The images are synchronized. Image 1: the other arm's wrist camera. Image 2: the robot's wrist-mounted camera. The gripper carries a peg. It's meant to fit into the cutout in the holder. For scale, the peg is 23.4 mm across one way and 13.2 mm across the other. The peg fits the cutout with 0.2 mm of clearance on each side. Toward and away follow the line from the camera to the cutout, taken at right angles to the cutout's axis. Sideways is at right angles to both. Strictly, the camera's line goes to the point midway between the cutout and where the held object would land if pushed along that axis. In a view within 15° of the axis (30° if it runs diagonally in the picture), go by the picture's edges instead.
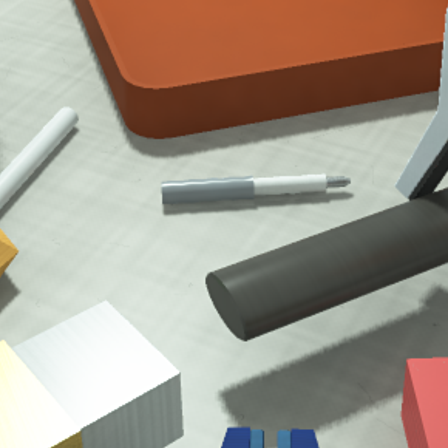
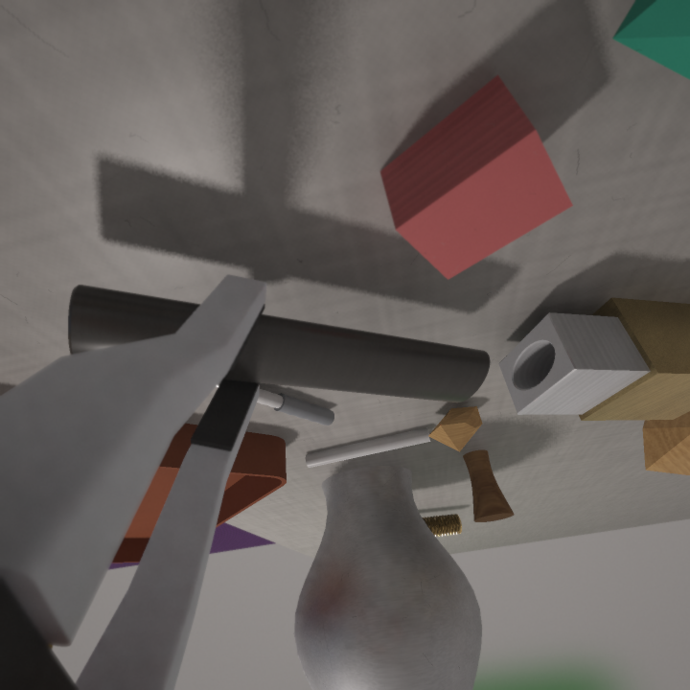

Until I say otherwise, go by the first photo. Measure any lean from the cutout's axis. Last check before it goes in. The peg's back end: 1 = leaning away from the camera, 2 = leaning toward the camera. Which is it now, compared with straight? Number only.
2

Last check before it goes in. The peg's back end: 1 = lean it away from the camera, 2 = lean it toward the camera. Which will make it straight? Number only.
1

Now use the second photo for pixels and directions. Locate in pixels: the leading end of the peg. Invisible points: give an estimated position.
[469, 377]

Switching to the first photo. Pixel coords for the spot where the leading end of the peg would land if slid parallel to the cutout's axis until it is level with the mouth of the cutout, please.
[143, 351]

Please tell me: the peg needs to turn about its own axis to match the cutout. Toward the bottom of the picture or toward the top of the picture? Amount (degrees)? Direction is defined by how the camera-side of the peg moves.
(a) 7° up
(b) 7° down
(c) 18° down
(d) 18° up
a

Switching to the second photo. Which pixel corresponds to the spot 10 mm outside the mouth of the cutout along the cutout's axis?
[507, 365]

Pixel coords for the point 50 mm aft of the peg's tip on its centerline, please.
[330, 359]

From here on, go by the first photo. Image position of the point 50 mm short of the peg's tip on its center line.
[380, 249]

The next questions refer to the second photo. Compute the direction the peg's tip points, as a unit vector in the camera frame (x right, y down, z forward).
[0.92, 0.13, 0.38]

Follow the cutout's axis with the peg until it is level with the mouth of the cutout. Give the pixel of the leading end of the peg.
[536, 378]

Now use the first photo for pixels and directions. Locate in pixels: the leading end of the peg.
[224, 307]

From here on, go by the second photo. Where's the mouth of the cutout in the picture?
[531, 365]

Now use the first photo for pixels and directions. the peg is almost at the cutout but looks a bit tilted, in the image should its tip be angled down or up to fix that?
its tip should be angled down.

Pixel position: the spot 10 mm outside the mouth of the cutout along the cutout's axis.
[176, 348]

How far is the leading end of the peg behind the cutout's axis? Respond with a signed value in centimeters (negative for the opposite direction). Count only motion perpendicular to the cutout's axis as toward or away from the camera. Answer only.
-0.35

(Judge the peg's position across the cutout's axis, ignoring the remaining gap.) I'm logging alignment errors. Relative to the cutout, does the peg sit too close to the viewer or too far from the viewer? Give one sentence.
It sits too close to the viewer.

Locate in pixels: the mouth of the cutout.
[145, 366]

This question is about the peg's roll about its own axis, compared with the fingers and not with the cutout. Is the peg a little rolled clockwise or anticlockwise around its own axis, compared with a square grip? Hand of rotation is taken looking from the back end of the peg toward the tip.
Clockwise
